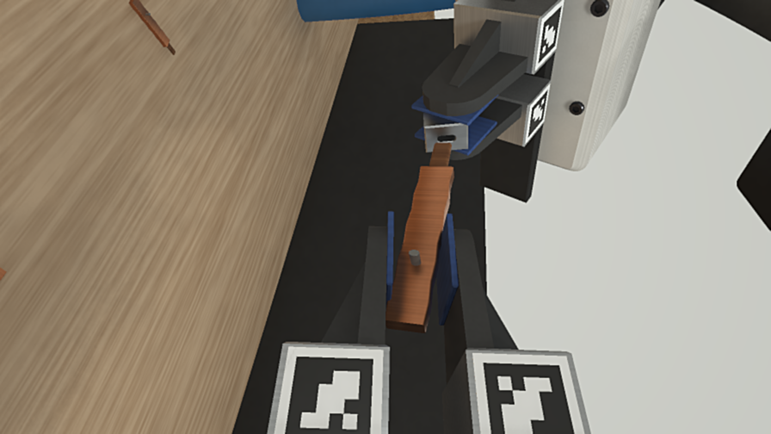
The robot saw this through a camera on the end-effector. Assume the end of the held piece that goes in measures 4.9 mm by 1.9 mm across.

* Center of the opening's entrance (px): (446,138)
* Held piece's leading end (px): (443,144)
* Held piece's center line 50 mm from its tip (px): (409,302)
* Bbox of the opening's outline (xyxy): [437, 135, 455, 142]
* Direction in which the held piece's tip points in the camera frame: [0.22, -0.75, 0.63]
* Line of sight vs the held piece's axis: 40°
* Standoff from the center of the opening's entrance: 2.5 mm
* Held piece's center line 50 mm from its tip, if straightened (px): (457,301)
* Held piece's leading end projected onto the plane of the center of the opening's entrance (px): (442,139)
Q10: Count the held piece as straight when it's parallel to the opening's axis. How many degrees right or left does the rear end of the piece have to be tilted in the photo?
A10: 11° right.
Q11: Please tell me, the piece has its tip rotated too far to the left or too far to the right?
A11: Too far to the right.
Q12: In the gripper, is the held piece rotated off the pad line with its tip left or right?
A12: Right
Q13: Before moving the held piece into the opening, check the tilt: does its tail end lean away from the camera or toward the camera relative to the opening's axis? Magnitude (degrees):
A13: Away, 1°
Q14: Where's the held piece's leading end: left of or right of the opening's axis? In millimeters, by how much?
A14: Left, 1.1 mm
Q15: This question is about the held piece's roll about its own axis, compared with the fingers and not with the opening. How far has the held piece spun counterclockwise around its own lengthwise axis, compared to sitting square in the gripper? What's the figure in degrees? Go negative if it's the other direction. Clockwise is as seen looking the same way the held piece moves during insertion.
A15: +12
